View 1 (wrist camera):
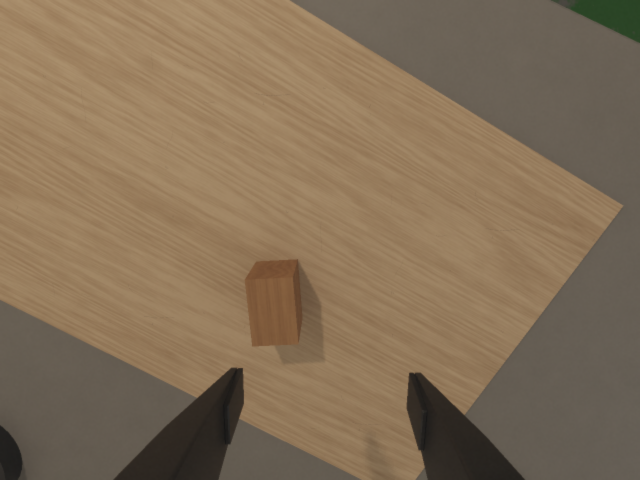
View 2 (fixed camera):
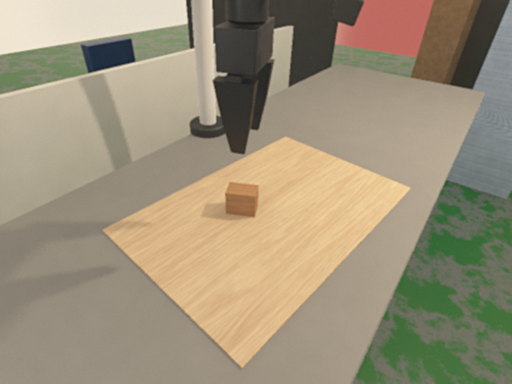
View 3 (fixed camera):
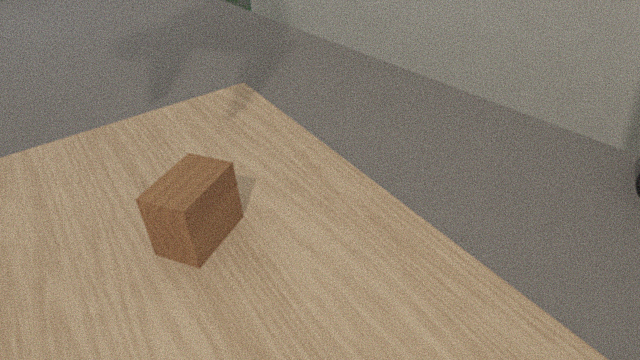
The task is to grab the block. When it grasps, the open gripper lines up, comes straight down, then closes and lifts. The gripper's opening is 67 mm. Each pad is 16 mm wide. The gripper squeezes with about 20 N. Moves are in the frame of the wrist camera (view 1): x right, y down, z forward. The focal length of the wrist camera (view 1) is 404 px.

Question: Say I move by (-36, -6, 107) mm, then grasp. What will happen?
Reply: The fingers miss it, and close on air.
